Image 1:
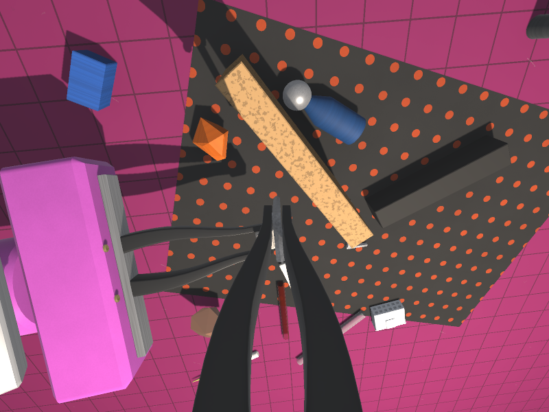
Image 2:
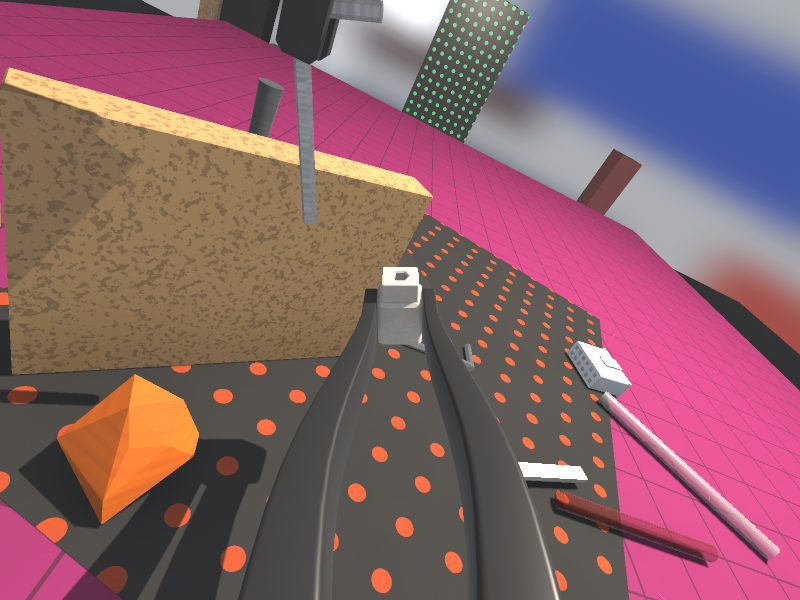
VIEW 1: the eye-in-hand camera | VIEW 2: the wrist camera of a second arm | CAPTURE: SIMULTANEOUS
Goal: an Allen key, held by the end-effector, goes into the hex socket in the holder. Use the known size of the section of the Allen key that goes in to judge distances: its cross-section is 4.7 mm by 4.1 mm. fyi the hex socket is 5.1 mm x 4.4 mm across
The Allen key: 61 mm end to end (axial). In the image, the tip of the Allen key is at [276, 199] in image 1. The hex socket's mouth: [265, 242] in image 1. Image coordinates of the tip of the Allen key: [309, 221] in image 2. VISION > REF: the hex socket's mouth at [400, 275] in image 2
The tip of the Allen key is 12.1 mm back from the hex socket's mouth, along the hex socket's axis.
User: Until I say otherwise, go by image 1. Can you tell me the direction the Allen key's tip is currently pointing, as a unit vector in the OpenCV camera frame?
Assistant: [0.01, -0.17, 0.99]

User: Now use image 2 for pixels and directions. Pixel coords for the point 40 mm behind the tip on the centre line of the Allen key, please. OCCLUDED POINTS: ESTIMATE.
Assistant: [303, 87]

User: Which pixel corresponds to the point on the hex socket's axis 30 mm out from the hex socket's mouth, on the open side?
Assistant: [400, 184]

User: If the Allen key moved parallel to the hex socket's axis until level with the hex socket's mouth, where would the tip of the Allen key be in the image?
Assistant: [314, 254]

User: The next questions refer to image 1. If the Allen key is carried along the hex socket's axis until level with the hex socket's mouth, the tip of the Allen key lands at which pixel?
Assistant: [277, 198]

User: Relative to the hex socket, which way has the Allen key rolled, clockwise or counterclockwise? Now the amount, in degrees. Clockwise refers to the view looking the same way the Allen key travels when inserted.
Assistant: Hard to tell from this view: somewhere between 22.0 degrees clockwise and 7.0 degrees counterclockwise. I'd look again from closer, or from another side.

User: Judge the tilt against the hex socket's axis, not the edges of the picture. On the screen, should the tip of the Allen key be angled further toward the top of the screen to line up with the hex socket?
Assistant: No

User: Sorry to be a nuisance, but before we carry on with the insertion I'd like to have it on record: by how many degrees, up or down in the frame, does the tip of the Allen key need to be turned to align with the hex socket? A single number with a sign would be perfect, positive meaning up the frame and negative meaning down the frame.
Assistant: -4.4°

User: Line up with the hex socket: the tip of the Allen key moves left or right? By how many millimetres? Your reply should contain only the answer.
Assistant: left, 8.3 mm

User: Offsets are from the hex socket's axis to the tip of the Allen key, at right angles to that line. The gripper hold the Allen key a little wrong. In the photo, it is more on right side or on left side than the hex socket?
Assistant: Right side

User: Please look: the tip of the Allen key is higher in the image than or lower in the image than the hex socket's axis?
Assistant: higher

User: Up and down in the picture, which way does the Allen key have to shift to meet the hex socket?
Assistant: Down

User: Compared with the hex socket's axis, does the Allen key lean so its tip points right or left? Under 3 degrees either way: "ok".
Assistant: ok
